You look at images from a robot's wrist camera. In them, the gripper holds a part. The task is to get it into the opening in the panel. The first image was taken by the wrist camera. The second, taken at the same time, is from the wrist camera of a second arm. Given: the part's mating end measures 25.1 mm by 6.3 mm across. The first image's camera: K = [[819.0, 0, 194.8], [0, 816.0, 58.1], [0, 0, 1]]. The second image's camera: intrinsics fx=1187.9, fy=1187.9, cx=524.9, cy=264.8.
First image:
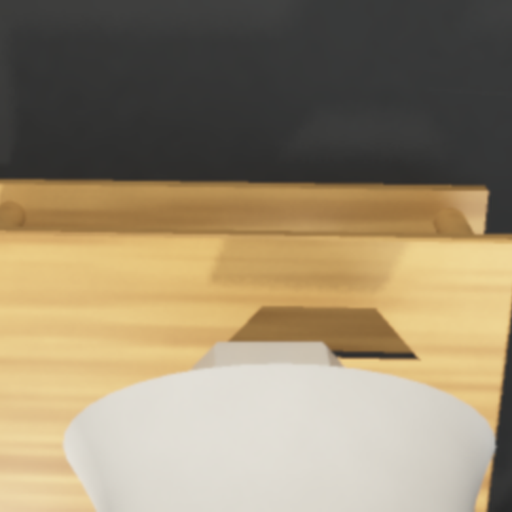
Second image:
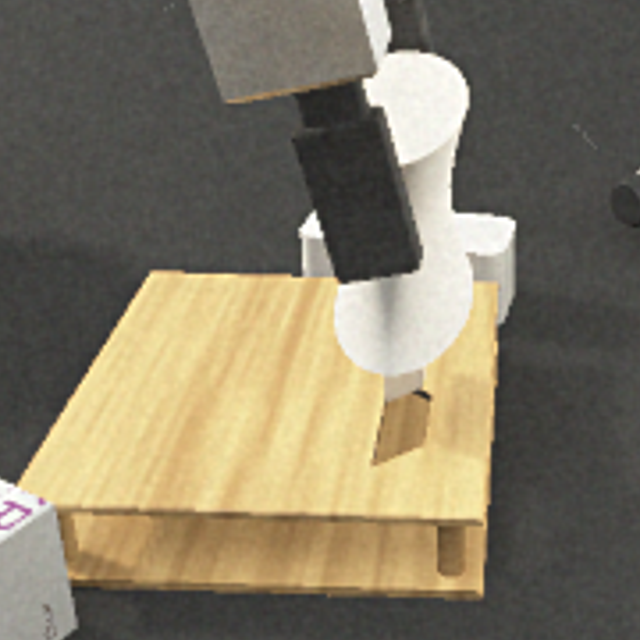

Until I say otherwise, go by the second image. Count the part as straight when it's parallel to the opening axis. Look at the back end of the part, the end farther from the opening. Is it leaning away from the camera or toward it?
Toward it
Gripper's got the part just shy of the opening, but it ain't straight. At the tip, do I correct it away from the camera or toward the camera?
Toward
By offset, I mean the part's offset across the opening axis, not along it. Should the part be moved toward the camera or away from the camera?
toward the camera
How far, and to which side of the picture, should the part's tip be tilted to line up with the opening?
2° to the left
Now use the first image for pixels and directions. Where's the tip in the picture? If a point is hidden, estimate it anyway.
x=269, y=359
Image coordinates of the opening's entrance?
x=317, y=332
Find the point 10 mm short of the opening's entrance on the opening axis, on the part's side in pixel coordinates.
x=325, y=378
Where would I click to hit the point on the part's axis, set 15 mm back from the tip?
x=278, y=443
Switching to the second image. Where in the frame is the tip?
x=409, y=365
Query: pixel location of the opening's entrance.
x=404, y=418
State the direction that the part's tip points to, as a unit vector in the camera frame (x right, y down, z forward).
[0.00, 0.87, 0.48]
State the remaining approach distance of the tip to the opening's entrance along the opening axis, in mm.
6.8 mm
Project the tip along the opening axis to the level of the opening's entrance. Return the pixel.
x=410, y=396
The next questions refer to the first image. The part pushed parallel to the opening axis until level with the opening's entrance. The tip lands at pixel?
x=267, y=329
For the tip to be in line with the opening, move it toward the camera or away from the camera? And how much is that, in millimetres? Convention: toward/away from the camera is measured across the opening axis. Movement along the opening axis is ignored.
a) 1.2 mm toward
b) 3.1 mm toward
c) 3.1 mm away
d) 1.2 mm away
d
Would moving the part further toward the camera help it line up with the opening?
No
